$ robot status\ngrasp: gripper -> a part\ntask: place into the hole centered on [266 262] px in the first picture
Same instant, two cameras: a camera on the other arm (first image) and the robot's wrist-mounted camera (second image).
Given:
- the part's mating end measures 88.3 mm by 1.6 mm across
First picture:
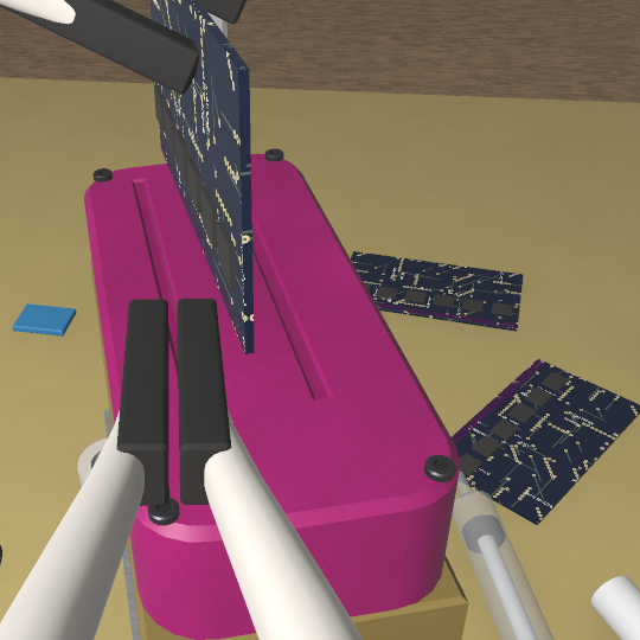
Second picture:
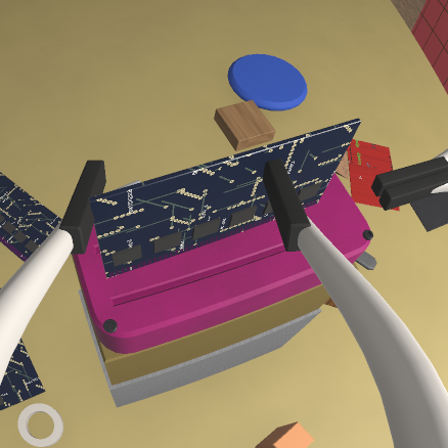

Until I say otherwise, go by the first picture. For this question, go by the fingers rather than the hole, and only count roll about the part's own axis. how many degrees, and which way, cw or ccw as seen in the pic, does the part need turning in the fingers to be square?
22° cw
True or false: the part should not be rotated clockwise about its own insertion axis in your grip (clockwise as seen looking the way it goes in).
False
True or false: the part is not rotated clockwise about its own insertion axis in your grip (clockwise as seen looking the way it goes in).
True
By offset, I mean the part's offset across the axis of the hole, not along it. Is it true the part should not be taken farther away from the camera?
No
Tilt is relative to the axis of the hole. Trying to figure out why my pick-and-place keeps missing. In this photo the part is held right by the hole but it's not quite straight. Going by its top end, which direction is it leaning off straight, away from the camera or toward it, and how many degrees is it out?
Away from the camera, 2°
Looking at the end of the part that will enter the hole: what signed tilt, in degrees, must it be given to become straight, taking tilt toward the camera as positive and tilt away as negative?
-2°
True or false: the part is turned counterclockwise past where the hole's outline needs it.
True
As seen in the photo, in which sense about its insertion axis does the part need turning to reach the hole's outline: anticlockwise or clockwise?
clockwise
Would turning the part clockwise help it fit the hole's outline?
Yes.
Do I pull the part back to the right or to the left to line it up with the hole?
right
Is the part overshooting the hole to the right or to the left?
left
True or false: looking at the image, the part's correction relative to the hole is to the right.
True
